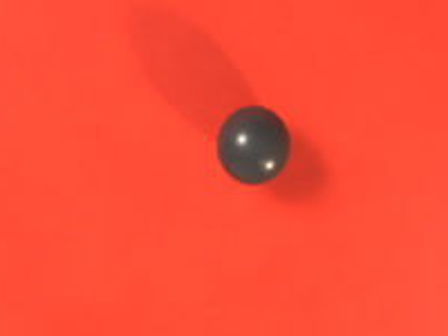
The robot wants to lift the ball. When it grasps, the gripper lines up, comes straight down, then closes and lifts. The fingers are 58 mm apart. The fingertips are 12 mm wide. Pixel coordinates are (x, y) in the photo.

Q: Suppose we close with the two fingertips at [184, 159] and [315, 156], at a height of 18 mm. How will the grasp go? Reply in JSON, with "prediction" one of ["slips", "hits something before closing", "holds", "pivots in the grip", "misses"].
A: {"prediction": "holds"}
